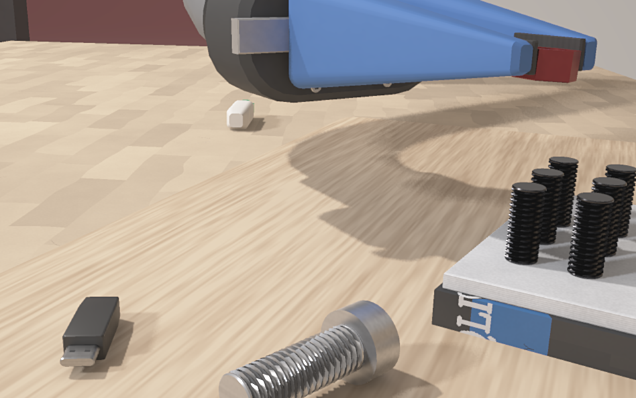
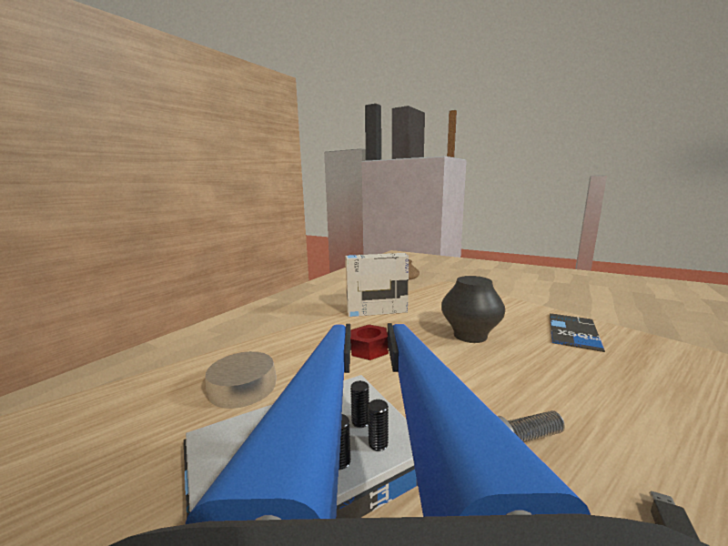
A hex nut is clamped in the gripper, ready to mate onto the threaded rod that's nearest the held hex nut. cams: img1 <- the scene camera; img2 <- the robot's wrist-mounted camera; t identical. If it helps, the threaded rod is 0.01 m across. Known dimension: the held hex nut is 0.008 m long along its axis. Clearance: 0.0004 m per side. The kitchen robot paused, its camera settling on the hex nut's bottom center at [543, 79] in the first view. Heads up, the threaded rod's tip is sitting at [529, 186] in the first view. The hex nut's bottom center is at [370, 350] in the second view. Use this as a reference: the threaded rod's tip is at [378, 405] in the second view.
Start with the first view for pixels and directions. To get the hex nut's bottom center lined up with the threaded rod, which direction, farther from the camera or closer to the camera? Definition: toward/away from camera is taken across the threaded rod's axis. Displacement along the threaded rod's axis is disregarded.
closer

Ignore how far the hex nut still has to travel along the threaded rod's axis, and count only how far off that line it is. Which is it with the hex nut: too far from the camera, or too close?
Too far from the camera, 4.2 mm.

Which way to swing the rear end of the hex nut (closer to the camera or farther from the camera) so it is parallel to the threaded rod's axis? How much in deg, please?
closer, 2°

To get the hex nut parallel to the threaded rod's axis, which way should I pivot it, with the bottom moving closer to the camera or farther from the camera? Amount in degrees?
farther, 2°

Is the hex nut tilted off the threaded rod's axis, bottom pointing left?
yes

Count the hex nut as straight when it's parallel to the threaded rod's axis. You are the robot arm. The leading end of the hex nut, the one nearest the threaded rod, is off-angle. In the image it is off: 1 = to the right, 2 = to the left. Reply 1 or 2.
2

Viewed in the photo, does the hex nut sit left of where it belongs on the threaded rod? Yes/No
No
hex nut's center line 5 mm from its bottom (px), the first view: [546, 61]
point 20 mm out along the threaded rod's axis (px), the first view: [536, 117]
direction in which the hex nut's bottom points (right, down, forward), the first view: [-0.07, 0.96, 0.26]
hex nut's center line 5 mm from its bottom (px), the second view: [369, 340]
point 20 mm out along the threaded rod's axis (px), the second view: [377, 367]
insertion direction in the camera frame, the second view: [0.02, 0.96, 0.26]
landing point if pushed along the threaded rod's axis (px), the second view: [370, 408]
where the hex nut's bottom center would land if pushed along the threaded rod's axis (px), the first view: [531, 182]
